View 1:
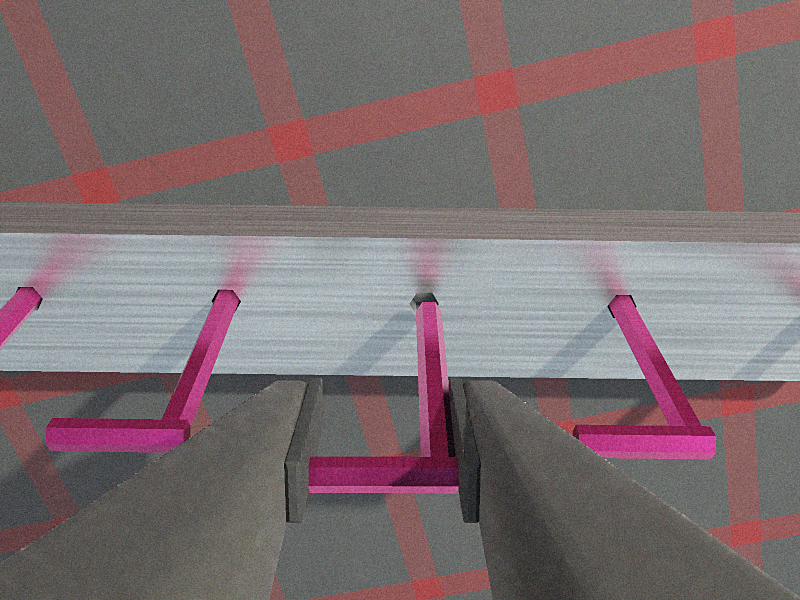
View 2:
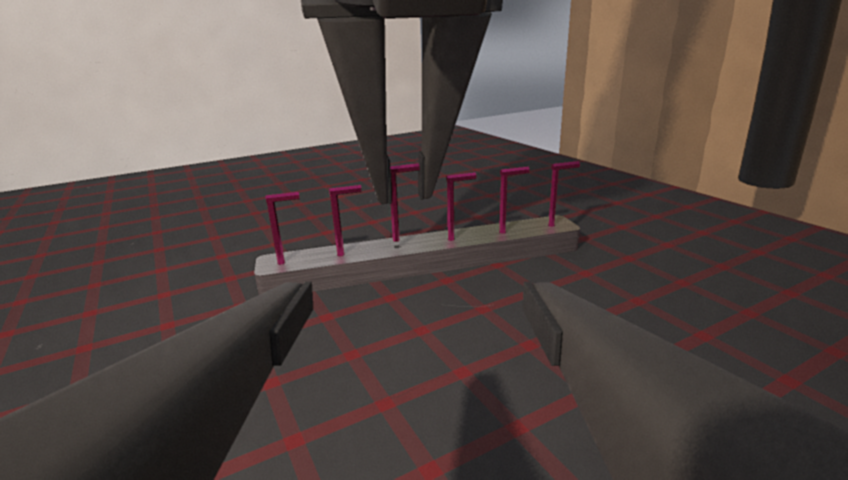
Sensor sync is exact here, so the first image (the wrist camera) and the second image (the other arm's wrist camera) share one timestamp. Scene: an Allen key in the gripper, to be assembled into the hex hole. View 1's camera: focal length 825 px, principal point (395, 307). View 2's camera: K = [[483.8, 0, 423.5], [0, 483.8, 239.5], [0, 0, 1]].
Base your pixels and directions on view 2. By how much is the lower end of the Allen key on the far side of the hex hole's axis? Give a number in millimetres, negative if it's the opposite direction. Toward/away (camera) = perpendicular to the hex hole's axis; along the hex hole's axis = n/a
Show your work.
View 2: leading end at (396, 240), hex hole at (397, 246)
View 1: leading end at (428, 311), hex hole at (424, 303)
Let g be the gap along the axis, d the offset away from view 2's camera, and s the offset to the right in view 2
s ≈ -0.4 mm
In view 2 it looks 3.7 mm out along the axis: 0.91 g + 0.42 d = 3.7
In view 1 it looks 1.3 mm out along the axis: 0.45 g + 0.86 d - 0.23 s = 1.3
Solving: g = 4.5 mm, d = -1.0 mm
Final answer: -1.0
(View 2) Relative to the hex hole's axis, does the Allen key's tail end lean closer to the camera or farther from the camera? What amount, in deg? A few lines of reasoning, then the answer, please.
If it were straight, the Allen key would be seen about 66° from end-on
It's seen about 65° from end-on
Its tail end leans 66 - 65 = 1° closer to the camera, so its leading end points farther from the camera
Final answer: 1 deg closer
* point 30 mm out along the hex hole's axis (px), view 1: (429, 396)
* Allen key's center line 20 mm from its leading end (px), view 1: (432, 369)
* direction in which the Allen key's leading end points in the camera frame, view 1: [0.01, -0.44, 0.90]
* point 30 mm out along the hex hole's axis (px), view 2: (394, 201)
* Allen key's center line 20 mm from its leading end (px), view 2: (394, 211)
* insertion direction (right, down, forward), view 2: [0.04, 0.91, 0.41]
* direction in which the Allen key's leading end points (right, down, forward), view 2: [0.03, 0.91, 0.42]
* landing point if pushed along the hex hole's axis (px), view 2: (396, 247)
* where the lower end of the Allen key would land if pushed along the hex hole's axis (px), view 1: (427, 299)
